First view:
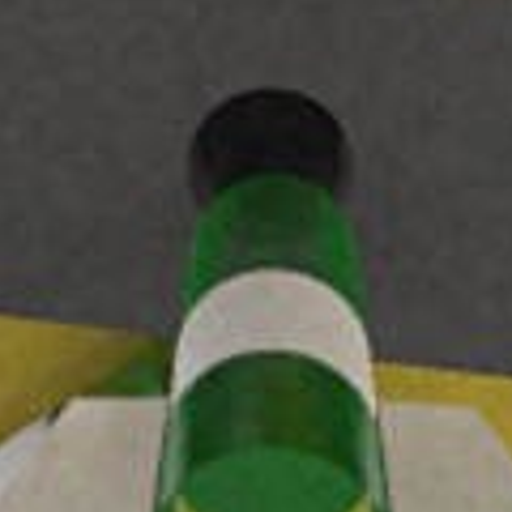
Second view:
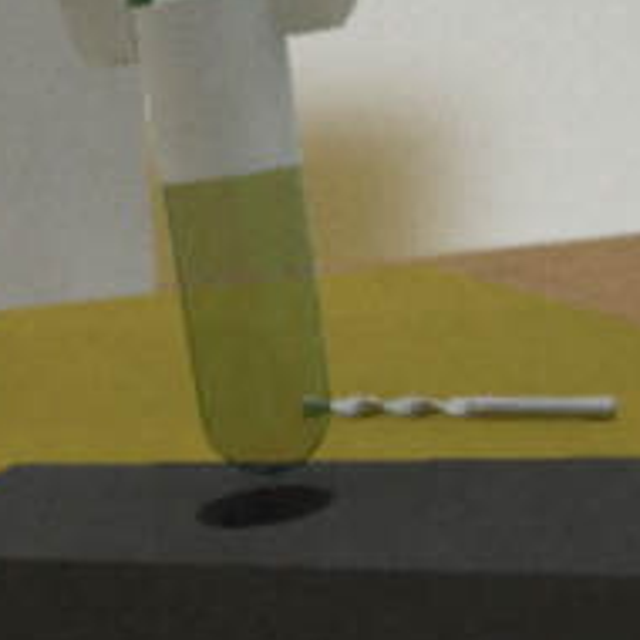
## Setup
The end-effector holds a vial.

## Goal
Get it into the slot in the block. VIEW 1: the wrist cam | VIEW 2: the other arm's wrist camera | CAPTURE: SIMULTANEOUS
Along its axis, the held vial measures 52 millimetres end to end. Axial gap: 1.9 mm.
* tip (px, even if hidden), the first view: (273, 232)
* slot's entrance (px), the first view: (270, 168)
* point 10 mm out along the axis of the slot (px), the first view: (269, 207)
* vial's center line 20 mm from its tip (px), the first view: (272, 326)
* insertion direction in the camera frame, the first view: [0.08, -0.28, 0.96]
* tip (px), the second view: (274, 471)
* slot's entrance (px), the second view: (263, 505)
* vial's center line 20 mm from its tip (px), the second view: (242, 247)
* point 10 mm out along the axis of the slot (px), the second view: (247, 396)
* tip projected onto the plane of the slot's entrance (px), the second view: (277, 491)
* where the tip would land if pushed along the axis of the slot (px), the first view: (273, 224)
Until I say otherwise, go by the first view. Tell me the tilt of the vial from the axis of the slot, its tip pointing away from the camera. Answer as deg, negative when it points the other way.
0
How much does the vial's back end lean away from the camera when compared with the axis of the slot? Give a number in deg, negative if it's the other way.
0
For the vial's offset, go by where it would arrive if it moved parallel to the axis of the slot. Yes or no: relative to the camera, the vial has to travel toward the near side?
Yes
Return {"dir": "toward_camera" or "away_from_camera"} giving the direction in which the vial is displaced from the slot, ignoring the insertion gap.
{"dir": "away_from_camera"}
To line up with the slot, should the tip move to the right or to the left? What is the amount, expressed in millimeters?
left, 0.3 mm
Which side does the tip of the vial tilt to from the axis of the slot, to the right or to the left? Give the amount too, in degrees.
0°
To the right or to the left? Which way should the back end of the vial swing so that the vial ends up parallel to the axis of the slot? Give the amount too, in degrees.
0°
